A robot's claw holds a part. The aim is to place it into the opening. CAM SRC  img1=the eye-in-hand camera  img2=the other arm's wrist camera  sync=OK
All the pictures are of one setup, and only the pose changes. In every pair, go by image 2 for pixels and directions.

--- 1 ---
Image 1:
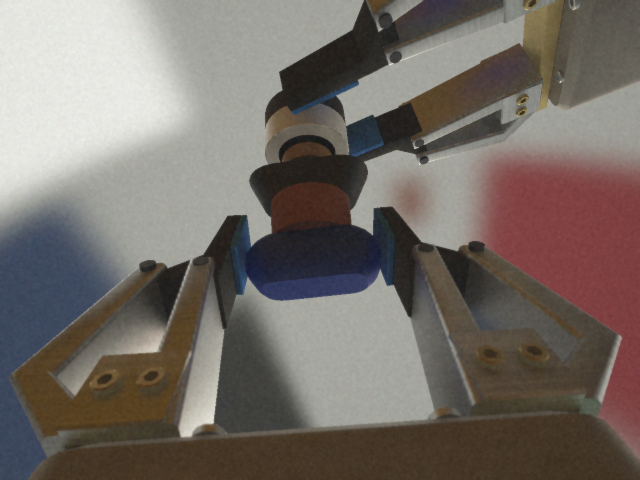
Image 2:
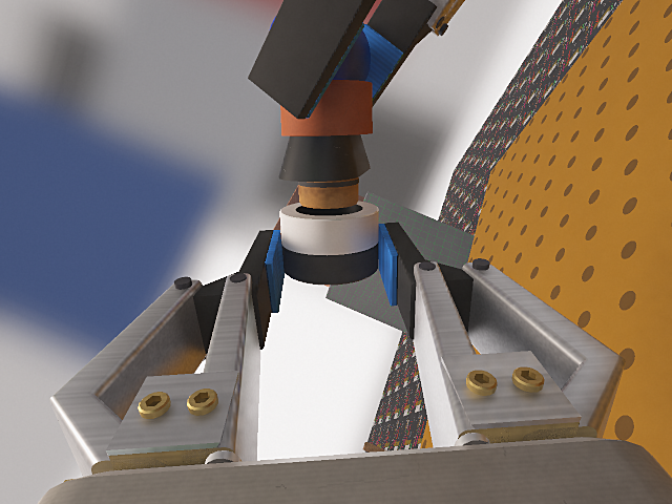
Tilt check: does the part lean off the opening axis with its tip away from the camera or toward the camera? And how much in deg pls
0°
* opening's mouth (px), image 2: [329, 208]
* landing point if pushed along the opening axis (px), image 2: [329, 208]
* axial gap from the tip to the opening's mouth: 2 mm

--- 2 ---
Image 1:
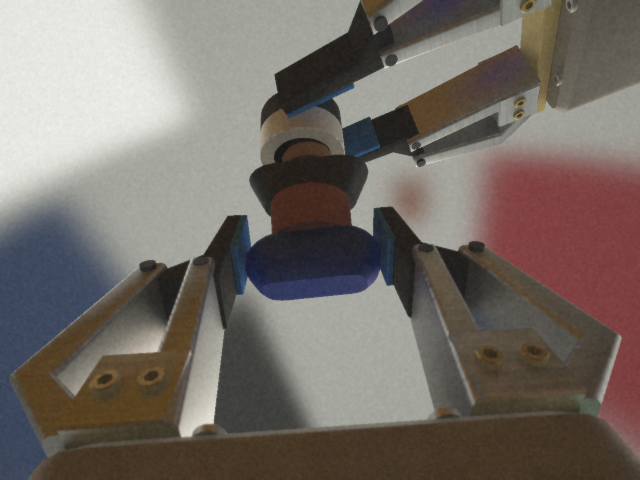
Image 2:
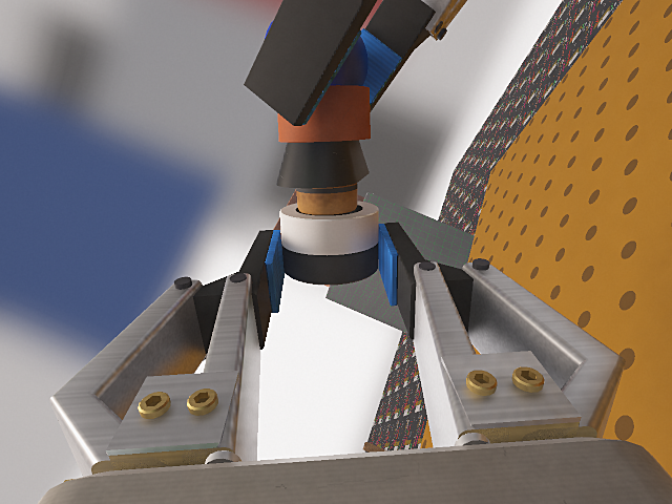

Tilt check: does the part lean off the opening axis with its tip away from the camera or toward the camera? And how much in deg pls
0°
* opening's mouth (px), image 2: [329, 208]
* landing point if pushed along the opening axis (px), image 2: [327, 209]
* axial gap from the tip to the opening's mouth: 0 mm

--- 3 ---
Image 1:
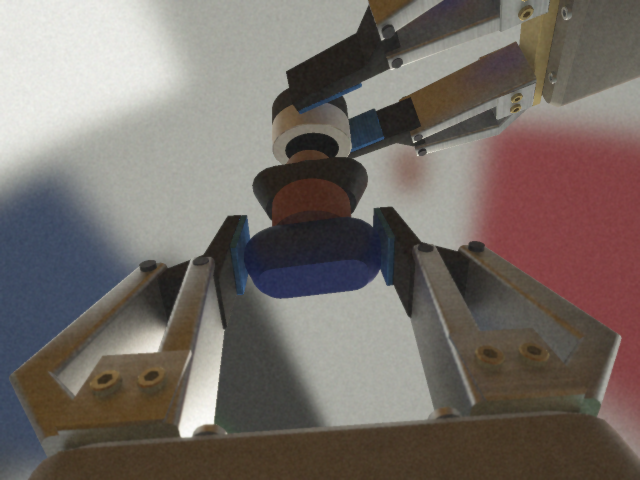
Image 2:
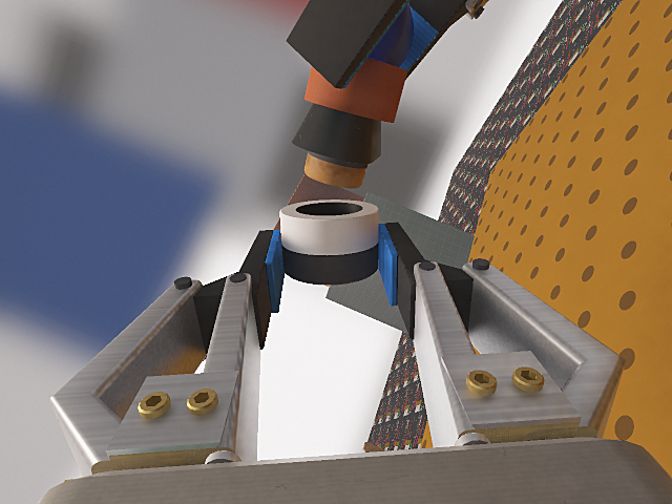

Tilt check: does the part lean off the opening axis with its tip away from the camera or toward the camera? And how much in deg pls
5° away
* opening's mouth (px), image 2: [329, 208]
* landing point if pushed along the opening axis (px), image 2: [333, 207]
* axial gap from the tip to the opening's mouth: 11 mm

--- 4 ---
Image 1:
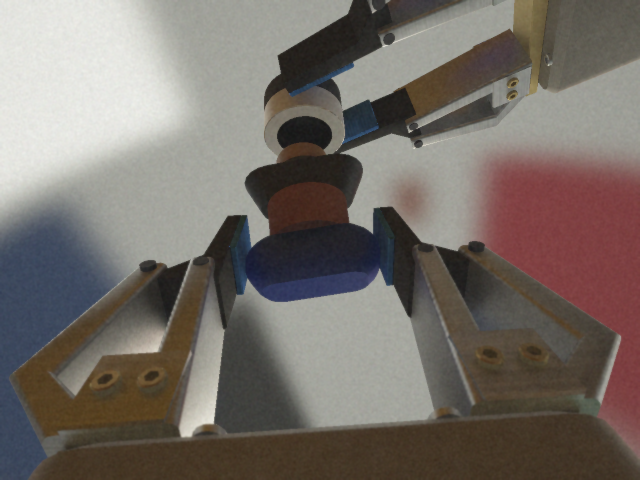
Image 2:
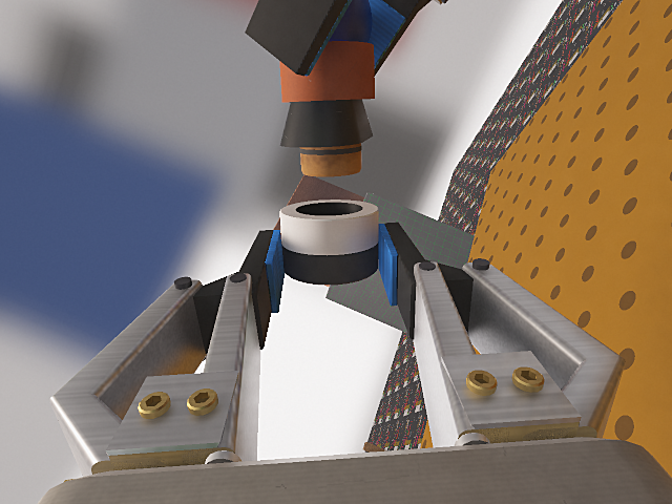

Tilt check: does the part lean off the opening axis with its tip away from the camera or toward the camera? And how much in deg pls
3° away
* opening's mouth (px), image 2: [329, 208]
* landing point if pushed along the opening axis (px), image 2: [332, 207]
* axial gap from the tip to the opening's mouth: 14 mm

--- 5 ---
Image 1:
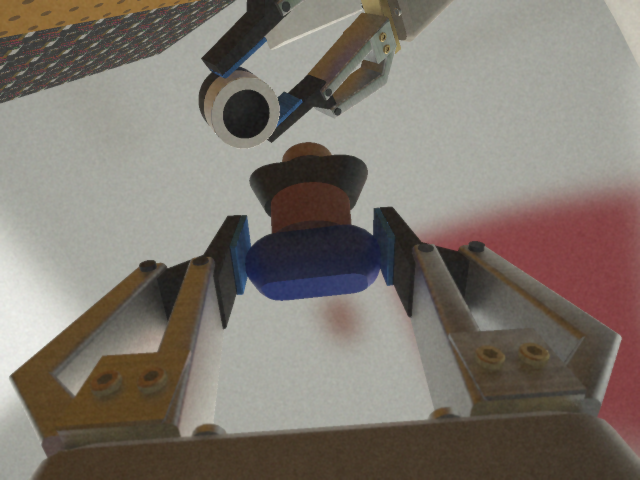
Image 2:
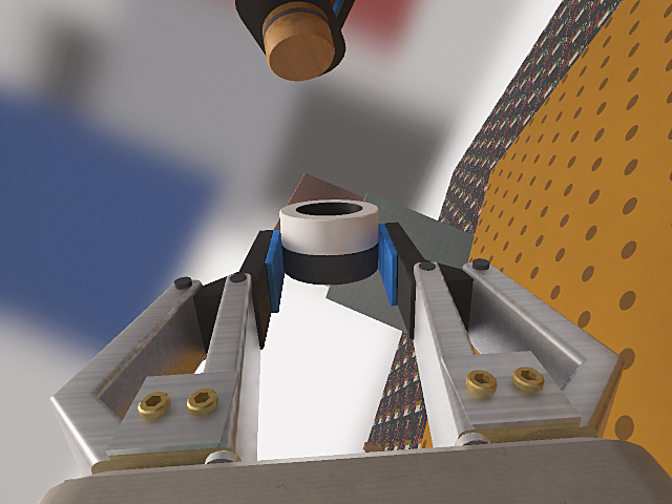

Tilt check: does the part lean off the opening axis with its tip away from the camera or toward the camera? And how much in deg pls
32° toward
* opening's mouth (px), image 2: [329, 208]
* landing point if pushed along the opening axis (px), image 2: [308, 212]
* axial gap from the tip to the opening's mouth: 51 mm
